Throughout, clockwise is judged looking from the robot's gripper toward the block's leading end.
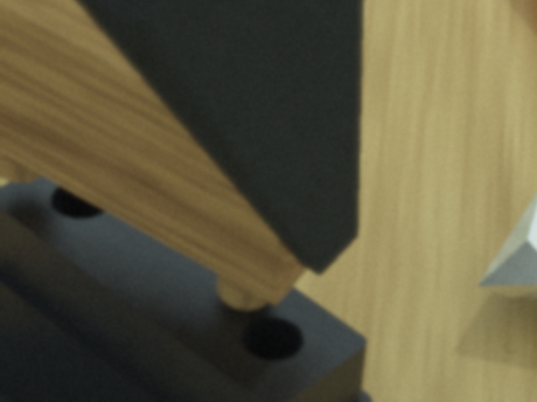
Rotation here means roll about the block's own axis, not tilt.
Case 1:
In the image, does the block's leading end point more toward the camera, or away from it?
Away
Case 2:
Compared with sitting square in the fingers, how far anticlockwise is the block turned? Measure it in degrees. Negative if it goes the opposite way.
10
